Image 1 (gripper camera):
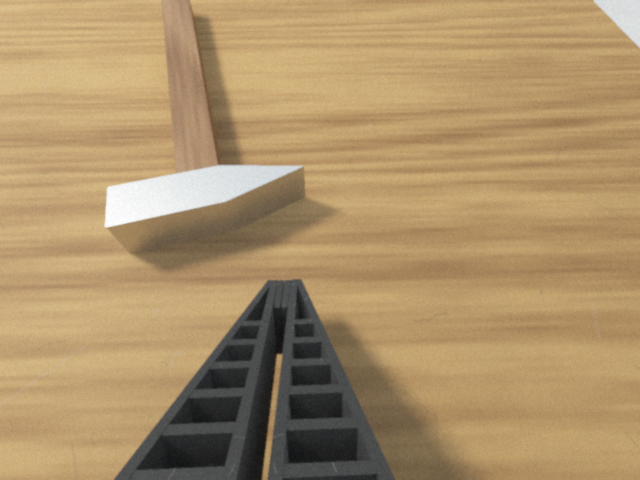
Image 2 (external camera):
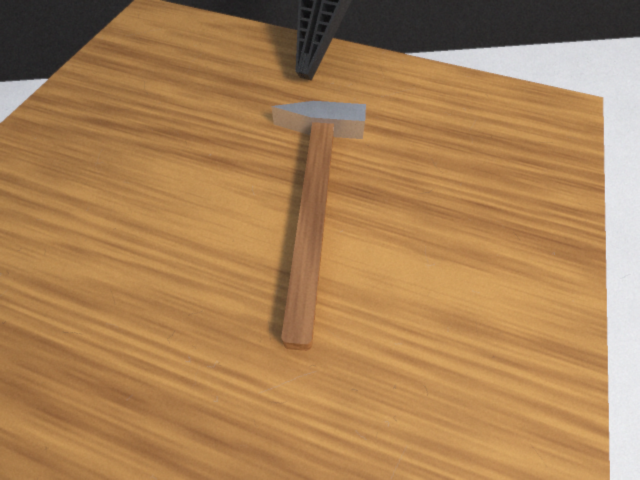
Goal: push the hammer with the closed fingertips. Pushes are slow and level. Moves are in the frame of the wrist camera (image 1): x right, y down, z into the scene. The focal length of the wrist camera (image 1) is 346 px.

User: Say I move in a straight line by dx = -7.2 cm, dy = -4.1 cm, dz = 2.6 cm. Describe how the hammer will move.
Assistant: It slides, and turns clockwise by about 25° (seen from above).

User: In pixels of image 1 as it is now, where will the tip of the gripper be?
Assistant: [124, 194]

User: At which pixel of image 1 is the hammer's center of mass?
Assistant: [195, 182]
